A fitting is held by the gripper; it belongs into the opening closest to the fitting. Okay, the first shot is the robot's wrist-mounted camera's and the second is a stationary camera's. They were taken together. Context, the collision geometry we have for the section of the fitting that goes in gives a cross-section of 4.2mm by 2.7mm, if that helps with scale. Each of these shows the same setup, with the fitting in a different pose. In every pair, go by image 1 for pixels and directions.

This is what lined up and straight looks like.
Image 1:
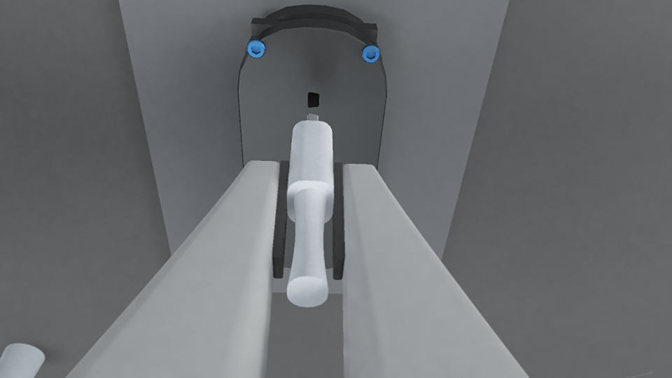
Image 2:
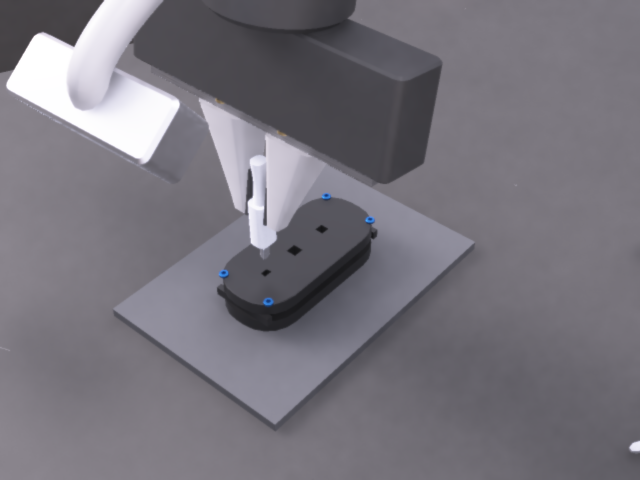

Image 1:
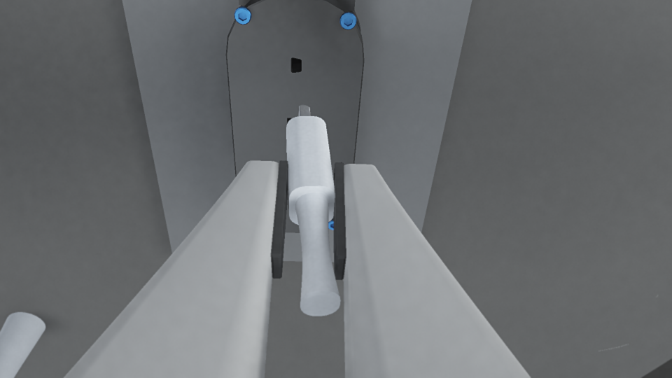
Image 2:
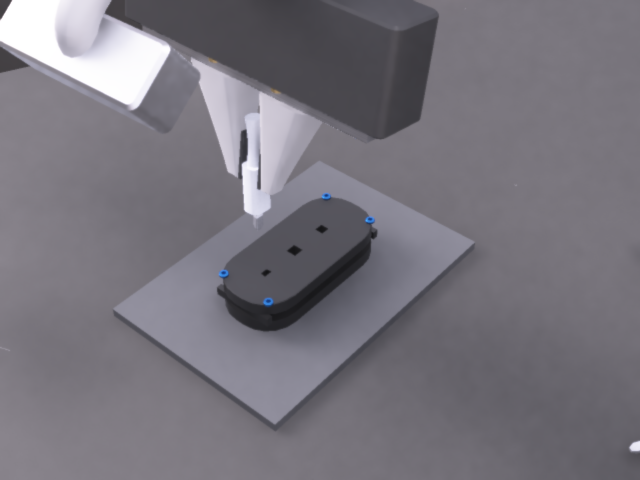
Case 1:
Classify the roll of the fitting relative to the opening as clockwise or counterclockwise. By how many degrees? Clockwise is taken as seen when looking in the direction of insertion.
0°
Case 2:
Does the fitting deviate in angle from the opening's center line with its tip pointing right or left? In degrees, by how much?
Left, 5°
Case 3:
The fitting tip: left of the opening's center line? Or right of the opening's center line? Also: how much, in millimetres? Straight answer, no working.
Right, 2.8 mm
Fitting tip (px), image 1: (303, 107)
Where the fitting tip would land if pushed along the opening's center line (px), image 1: (306, 65)
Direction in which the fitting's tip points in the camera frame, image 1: [-0.10, -0.69, 0.72]
